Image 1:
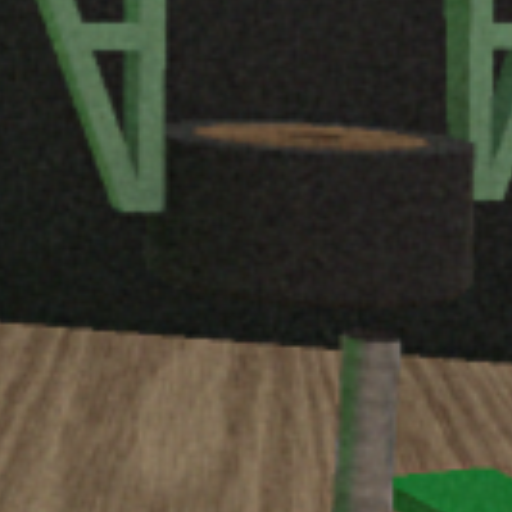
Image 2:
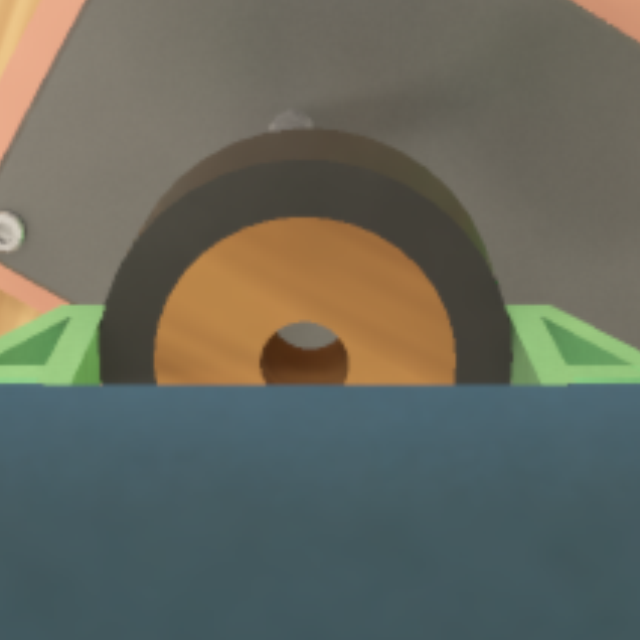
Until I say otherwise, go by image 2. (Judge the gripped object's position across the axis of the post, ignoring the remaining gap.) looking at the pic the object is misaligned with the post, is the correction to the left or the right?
to the left
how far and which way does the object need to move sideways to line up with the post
7.0 mm left
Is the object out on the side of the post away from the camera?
Yes
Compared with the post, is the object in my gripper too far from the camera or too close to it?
It's too far from the camera.
